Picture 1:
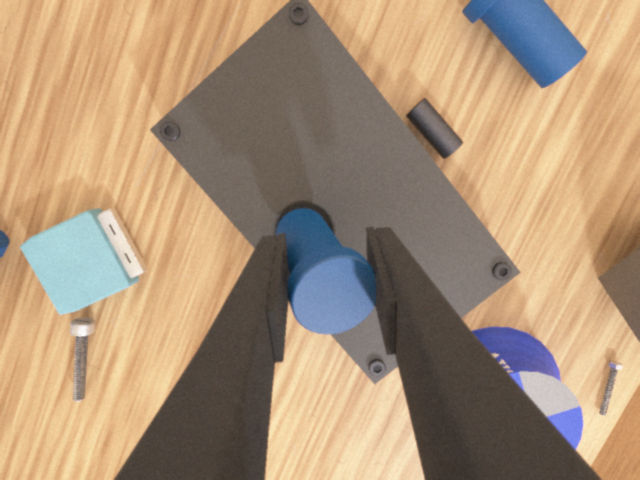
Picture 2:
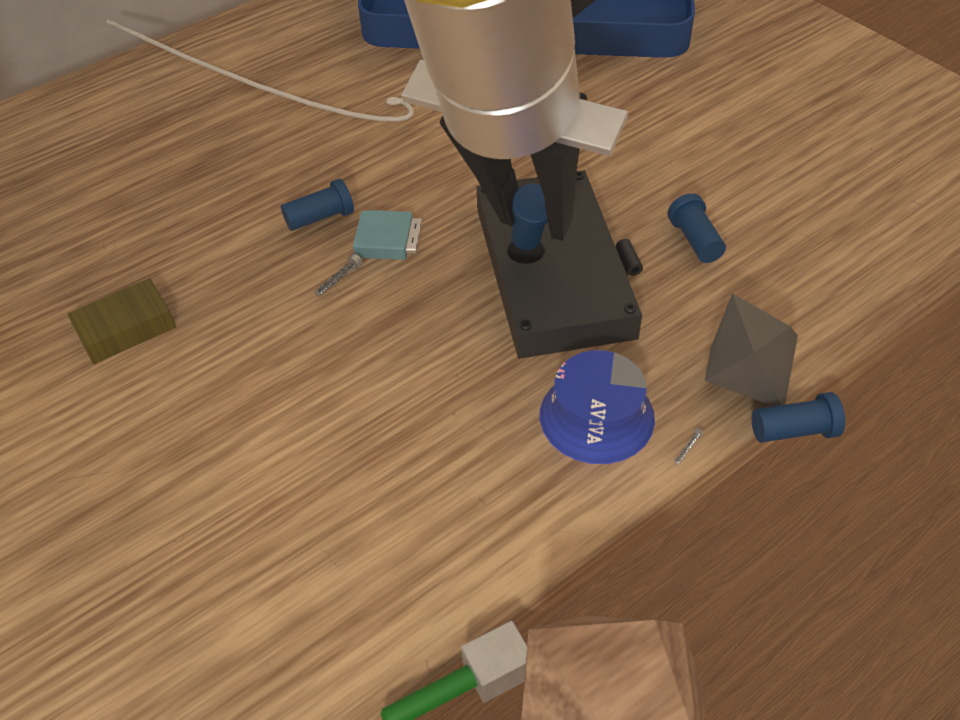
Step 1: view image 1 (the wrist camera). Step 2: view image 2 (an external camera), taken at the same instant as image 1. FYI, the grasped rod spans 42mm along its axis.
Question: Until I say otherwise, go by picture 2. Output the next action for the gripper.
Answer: Tilt the grasped rod's back end 6 degrees left and 21 degrees to the far side, pivoting on its tip. Then slide it straight in.
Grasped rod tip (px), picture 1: [301, 232]
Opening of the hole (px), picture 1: [304, 231]
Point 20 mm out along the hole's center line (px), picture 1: [301, 240]
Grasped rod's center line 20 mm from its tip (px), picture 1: [315, 258]
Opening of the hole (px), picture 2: [525, 249]
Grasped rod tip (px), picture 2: [526, 235]
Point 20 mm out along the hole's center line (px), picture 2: [526, 225]
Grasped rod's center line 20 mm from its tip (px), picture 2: [529, 220]
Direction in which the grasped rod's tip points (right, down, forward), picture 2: [-0.06, 0.31, 0.95]
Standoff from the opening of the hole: 10.2 mm
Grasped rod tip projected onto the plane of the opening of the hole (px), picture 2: [526, 248]
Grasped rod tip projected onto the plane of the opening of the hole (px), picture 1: [302, 228]
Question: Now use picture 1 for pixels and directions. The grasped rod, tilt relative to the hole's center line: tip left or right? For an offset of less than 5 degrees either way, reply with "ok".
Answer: Left
